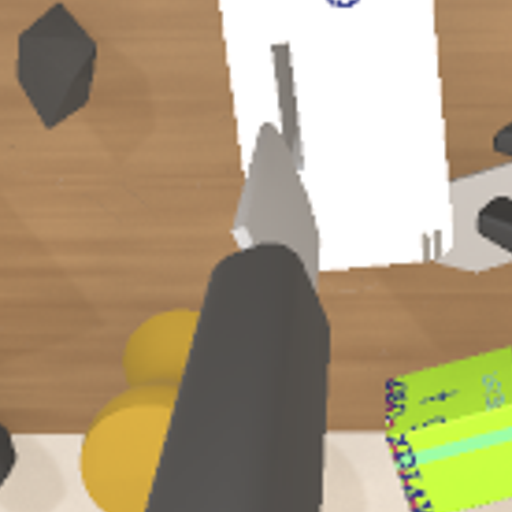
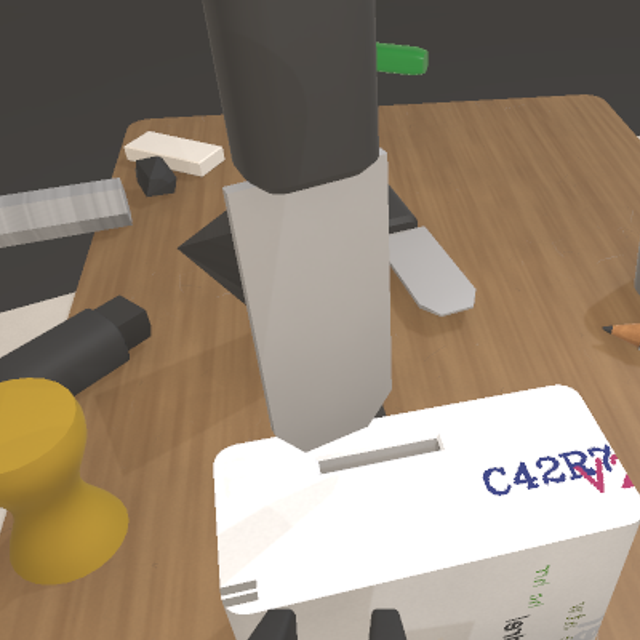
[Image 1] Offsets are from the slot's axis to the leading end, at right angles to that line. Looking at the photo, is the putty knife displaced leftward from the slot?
No
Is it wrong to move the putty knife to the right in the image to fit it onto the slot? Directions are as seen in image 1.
Yes
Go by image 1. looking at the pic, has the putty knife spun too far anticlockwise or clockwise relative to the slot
anticlockwise
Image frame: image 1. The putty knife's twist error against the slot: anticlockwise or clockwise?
The twist error is anticlockwise.
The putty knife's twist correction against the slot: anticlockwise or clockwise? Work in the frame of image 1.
The twist correction is clockwise.
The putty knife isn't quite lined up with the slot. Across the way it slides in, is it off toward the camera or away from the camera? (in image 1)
away
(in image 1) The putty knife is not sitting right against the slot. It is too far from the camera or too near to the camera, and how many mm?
Too far from the camera, by 7.5 mm.
